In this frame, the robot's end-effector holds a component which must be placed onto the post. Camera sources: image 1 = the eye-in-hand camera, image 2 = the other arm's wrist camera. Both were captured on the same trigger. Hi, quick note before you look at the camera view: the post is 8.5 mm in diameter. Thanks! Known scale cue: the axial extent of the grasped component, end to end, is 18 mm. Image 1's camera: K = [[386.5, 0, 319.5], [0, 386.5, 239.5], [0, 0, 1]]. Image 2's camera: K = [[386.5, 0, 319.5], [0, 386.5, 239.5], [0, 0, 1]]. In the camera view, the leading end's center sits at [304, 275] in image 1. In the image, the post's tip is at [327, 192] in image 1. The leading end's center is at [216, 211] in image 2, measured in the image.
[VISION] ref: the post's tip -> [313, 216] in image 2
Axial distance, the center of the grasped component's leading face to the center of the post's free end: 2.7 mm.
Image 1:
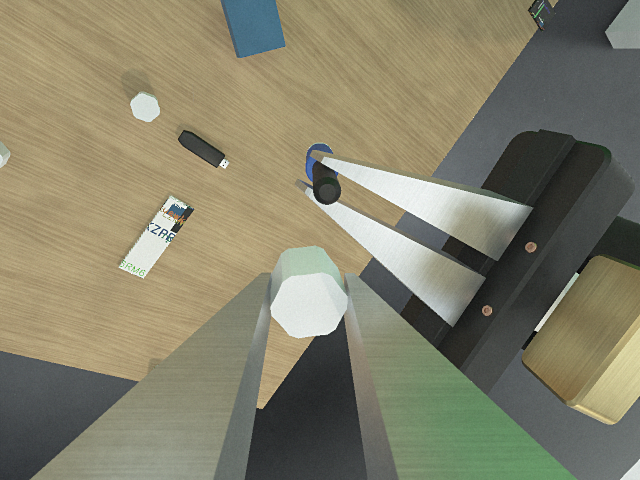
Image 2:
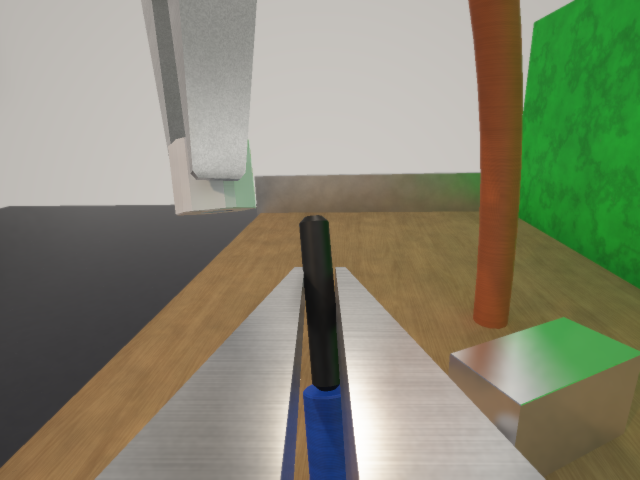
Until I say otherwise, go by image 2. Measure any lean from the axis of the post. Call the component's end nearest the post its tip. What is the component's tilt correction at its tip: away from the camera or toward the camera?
The tip needs 6.3° toward the camera.

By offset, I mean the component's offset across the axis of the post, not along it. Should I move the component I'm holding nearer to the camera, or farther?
I should move it farther.

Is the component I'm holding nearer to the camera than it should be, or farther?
It's nearer than it should be.
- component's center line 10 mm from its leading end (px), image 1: [307, 291]
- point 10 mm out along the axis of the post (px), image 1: [329, 199]
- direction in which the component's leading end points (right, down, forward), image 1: [-0.12, -0.38, 0.92]
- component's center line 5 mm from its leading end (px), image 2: [214, 193]
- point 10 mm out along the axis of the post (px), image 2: [310, 182]
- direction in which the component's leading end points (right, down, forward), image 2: [0.10, 0.99, 0.05]
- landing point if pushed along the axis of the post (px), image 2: [217, 221]
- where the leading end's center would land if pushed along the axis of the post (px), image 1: [304, 271]
